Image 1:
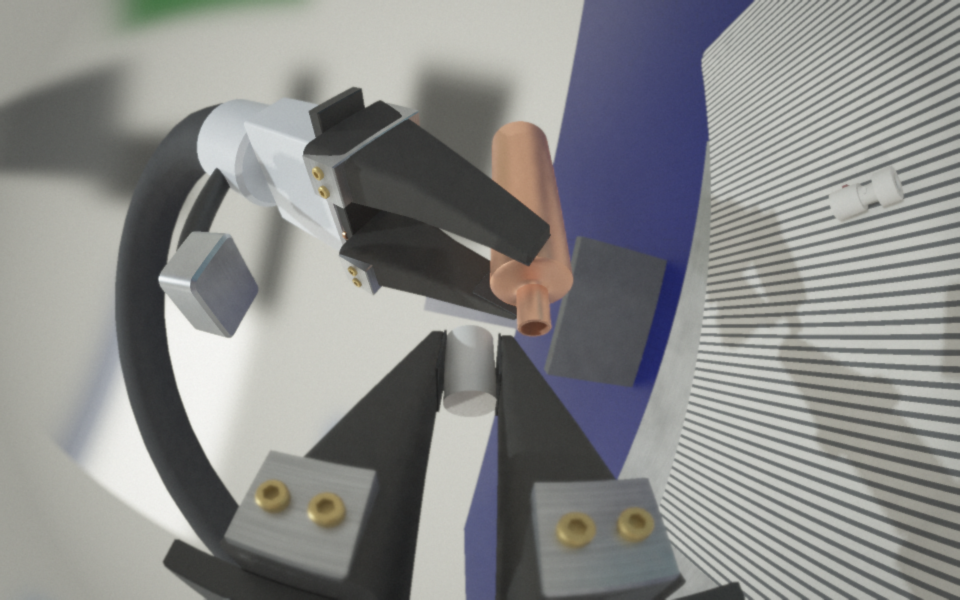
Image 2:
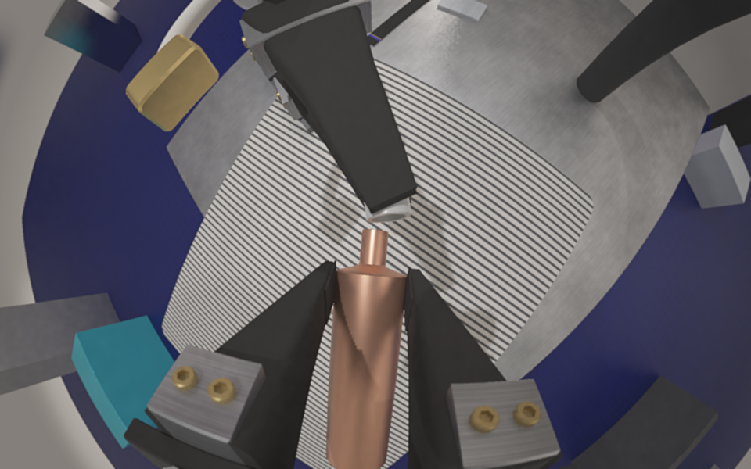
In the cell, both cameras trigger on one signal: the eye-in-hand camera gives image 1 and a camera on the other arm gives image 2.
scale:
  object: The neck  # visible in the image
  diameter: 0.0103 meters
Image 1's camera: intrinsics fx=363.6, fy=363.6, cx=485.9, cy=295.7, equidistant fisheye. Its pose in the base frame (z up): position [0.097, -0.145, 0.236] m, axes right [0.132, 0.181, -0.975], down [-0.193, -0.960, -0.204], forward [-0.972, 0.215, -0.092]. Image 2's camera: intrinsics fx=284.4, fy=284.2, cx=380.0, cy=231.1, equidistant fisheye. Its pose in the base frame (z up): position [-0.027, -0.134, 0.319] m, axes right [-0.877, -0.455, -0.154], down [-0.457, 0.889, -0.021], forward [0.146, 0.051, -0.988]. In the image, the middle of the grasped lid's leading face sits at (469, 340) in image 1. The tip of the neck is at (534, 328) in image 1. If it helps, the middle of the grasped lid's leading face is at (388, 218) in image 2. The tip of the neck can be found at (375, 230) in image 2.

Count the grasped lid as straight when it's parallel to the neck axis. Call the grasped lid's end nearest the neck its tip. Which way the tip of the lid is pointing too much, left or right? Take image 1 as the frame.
It points too much to the left.
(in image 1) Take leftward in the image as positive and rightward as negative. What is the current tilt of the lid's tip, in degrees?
4°
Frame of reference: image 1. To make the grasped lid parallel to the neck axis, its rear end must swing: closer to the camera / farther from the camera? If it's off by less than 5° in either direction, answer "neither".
Farther
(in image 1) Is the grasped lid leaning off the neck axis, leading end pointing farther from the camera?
Yes
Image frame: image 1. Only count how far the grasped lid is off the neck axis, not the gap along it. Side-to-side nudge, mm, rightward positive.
20 mm
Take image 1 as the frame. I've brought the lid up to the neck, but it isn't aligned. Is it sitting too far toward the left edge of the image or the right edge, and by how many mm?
The left edge, 20 mm
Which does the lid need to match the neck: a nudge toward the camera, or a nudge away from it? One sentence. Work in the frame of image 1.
It needs a nudge toward the camera.
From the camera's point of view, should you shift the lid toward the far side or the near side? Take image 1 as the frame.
The near side
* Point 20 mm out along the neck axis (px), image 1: (537, 391)
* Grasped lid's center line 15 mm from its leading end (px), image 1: (469, 381)
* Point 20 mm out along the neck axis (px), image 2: (379, 181)
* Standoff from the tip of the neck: 2 mm
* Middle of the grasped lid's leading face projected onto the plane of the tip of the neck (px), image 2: (388, 225)
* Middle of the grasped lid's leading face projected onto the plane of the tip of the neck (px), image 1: (469, 333)
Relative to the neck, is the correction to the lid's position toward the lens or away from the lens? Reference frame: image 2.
Away from the lens
